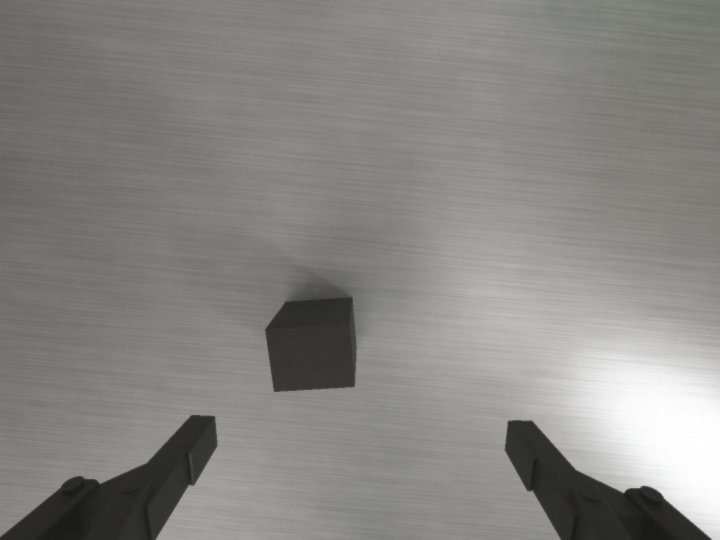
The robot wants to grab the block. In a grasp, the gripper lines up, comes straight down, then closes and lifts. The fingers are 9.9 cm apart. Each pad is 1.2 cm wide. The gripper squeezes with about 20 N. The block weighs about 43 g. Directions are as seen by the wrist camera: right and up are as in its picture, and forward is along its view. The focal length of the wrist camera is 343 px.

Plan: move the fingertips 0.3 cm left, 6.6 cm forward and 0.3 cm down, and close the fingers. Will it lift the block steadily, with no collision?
No.

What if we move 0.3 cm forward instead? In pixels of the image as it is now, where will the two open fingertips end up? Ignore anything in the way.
(220, 426) and (502, 431)

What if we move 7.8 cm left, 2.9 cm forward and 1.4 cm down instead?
(63, 431) and (293, 435)
